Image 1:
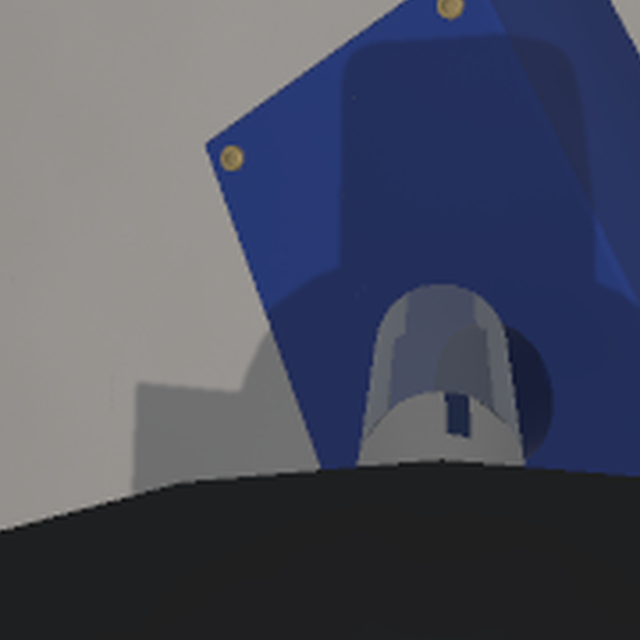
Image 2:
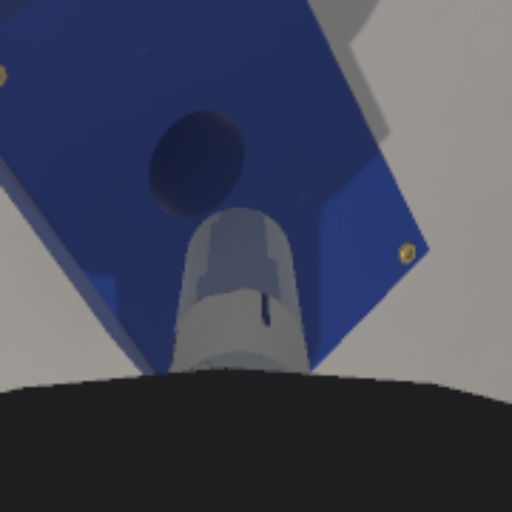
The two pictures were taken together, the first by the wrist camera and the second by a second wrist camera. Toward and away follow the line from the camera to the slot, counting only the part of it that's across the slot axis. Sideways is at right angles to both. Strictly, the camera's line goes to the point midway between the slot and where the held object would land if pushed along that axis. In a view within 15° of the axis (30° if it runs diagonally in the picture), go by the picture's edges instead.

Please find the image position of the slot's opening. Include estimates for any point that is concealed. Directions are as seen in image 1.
(491, 393)
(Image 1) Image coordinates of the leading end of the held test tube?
(441, 346)
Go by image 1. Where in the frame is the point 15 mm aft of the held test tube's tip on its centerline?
(441, 393)
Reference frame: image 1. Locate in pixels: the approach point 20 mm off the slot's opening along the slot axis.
(410, 420)
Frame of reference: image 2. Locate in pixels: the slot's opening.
(197, 163)
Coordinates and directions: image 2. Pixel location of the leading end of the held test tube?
(239, 257)
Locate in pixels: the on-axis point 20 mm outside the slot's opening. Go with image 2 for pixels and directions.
(263, 209)
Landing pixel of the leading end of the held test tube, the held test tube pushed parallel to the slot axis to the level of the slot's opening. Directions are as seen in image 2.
(185, 214)
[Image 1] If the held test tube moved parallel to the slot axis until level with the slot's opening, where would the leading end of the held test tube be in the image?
(508, 329)
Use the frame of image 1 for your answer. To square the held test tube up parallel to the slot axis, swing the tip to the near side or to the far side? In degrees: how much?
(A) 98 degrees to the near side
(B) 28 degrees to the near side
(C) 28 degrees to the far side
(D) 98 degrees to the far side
B
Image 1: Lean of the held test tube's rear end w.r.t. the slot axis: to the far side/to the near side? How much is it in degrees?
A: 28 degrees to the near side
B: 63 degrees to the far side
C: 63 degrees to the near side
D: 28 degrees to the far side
A
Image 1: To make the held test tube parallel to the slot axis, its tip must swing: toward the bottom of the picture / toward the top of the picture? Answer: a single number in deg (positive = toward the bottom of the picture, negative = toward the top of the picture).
20
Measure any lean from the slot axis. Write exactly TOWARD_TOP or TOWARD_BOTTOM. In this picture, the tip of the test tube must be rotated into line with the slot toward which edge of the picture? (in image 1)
TOWARD_BOTTOM
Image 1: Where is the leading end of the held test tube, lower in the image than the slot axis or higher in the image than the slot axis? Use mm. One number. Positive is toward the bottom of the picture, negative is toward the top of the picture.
-7.3
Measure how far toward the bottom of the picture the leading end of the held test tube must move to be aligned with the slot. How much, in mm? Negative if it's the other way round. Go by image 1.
7.3
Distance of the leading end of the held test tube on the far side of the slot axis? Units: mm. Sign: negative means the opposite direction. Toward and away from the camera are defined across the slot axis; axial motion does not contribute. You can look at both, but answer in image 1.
-5.3
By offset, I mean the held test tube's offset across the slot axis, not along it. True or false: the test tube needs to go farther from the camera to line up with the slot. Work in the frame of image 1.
True
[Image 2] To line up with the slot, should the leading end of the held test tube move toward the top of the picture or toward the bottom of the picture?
up
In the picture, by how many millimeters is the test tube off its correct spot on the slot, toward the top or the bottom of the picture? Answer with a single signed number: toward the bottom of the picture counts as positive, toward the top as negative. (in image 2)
+8.0 mm
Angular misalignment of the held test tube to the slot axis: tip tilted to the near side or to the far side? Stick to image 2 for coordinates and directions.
far side
